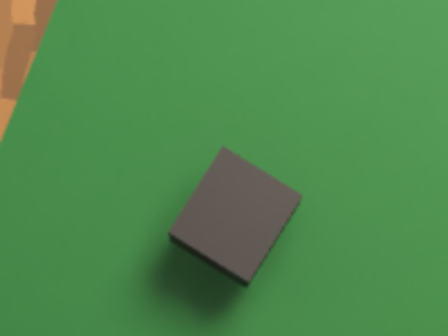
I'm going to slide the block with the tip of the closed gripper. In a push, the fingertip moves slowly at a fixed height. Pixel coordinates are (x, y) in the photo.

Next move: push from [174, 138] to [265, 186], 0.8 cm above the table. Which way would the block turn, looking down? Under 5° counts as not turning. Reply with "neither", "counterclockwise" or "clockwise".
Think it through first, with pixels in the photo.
In the photo, it goes mostly right.
The center of mass is at [234, 218].
The push's line passes above the center of mass.
Pushing right, above the center of mass, turns it clockwise.
Answer: clockwise
